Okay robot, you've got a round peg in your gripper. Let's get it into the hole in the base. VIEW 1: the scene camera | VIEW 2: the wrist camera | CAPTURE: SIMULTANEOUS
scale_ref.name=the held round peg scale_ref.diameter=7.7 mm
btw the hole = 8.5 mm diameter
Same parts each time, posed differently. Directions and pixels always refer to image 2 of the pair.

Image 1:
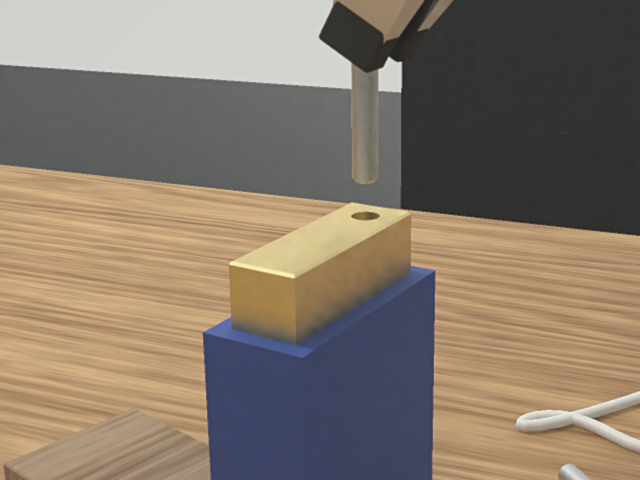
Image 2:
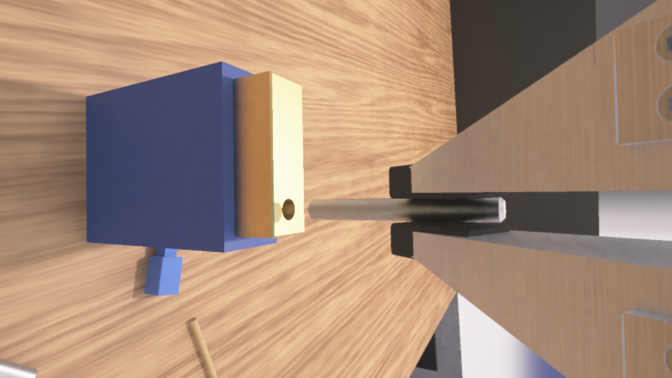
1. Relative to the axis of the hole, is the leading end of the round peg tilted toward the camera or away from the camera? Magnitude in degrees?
0 degrees

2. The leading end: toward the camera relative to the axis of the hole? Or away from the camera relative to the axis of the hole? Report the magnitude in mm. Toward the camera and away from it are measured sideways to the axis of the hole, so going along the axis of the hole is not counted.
0.0 mm

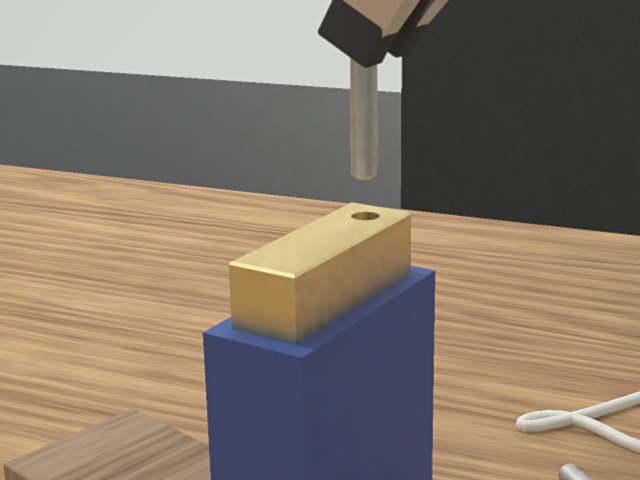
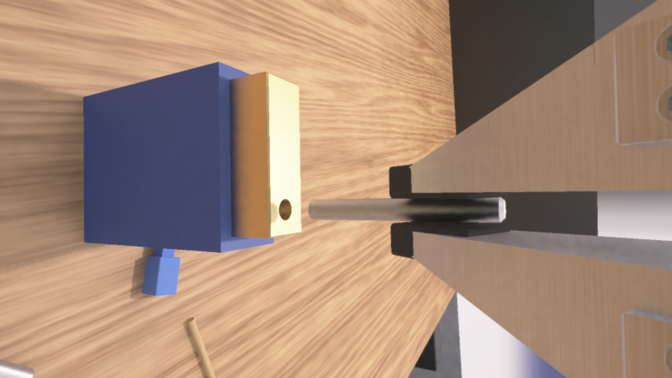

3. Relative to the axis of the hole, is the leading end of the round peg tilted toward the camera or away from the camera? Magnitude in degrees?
0 degrees

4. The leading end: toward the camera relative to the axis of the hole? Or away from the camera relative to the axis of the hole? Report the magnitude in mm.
away, 0.4 mm

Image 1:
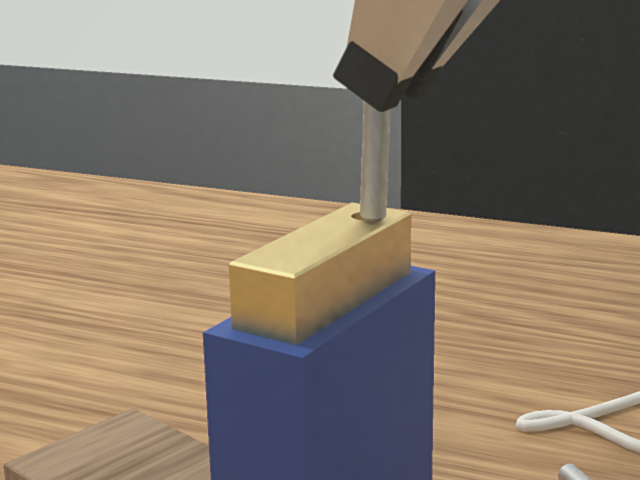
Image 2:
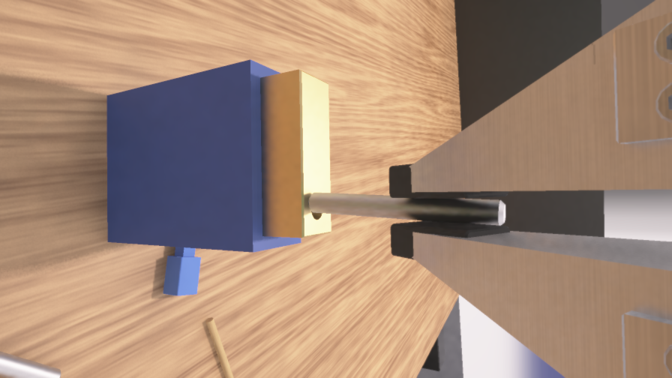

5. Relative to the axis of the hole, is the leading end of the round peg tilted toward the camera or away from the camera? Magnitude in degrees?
away, 1 degree

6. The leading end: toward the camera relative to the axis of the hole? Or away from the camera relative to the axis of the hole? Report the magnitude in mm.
toward, 4.0 mm

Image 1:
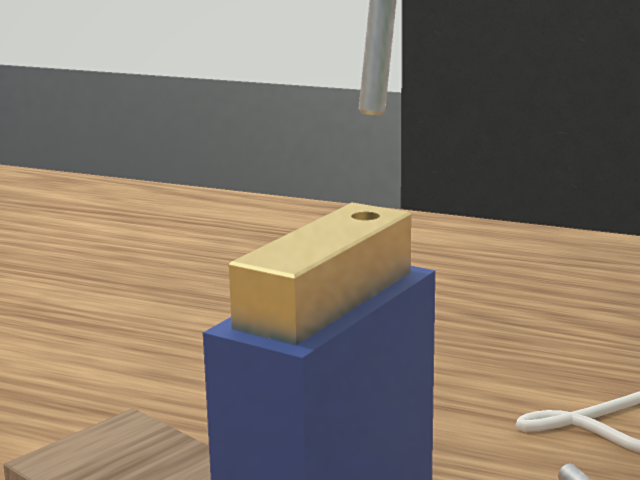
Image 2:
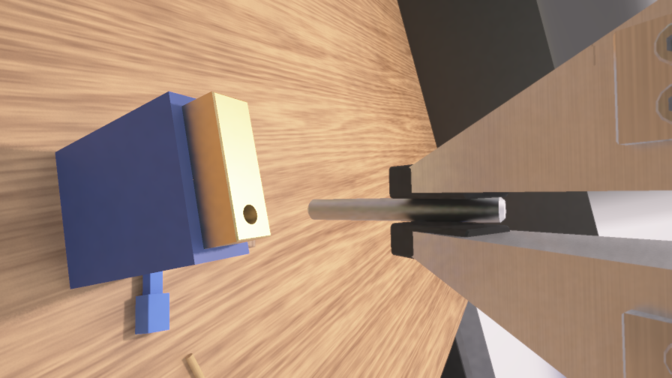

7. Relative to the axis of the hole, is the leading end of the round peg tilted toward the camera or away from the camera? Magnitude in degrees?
away, 2 degrees
